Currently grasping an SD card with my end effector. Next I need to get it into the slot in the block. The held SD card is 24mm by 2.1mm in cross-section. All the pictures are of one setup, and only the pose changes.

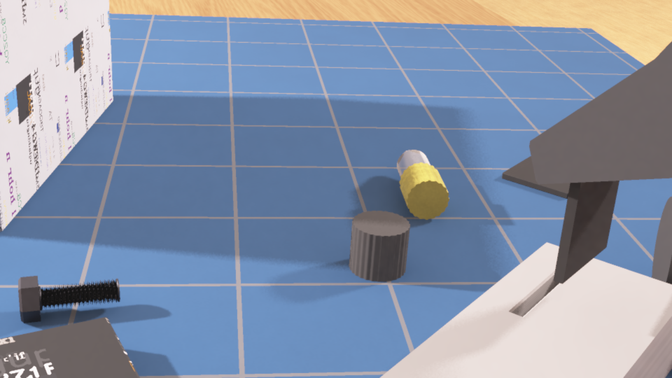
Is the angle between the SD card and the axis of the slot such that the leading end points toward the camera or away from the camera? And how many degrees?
Toward, 2°

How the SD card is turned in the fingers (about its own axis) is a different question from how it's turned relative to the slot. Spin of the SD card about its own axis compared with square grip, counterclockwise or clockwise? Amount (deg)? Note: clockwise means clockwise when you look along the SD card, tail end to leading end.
Counterclockwise, 26°

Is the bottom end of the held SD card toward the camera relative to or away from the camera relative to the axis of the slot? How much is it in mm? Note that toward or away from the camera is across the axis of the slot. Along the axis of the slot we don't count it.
Toward, 2 mm

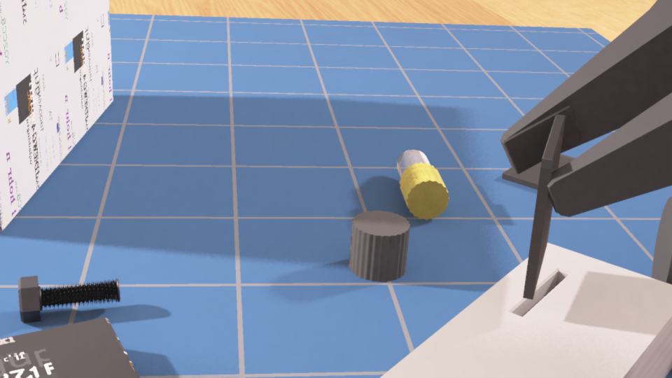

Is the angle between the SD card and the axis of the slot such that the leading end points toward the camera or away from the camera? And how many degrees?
Away, 3°

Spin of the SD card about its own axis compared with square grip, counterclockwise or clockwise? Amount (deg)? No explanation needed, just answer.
Clockwise, 31°

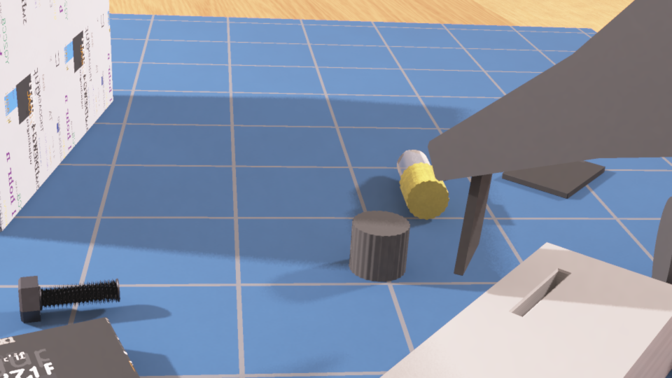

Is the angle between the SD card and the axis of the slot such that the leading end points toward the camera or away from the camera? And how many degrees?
Toward, 8°

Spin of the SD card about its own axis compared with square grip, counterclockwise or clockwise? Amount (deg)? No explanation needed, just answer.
Counterclockwise, 29°

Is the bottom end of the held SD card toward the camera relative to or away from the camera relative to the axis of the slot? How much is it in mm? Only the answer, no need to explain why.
Away, 6 mm
